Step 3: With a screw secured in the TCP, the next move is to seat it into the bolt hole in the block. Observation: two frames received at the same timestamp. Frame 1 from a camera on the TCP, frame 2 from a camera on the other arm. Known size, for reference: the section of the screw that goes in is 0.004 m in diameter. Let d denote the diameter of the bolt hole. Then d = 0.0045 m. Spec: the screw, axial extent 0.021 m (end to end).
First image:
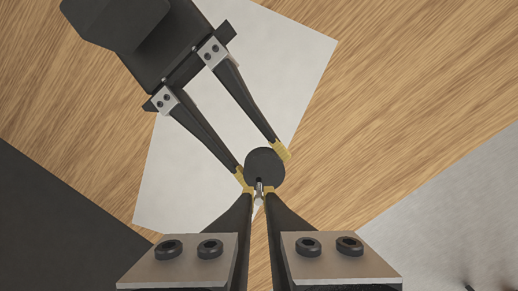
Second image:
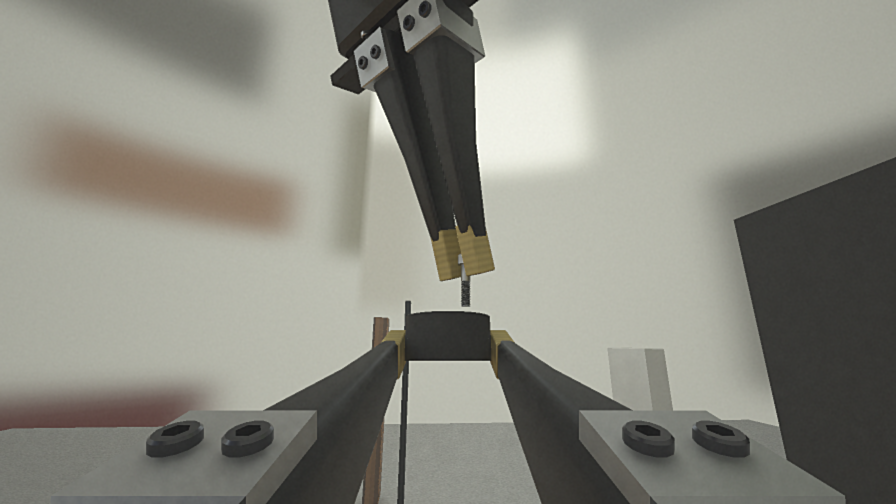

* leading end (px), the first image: x=259, y=184
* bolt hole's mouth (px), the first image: x=258, y=180
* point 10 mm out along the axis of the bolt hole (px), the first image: x=258, y=187
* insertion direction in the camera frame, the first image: [-0.01, -0.35, 0.94]
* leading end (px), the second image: x=465, y=306
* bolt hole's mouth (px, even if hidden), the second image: x=464, y=317
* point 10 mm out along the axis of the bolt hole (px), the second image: x=464, y=291
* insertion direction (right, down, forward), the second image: [0.00, 0.95, -0.31]
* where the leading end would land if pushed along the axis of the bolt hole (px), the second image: x=465, y=317
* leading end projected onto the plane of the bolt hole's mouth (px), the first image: x=259, y=181
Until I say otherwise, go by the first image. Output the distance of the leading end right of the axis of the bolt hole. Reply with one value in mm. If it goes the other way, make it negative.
0.4
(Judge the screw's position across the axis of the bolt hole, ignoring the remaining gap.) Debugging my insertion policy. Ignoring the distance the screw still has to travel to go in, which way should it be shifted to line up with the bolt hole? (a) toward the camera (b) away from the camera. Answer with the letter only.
a
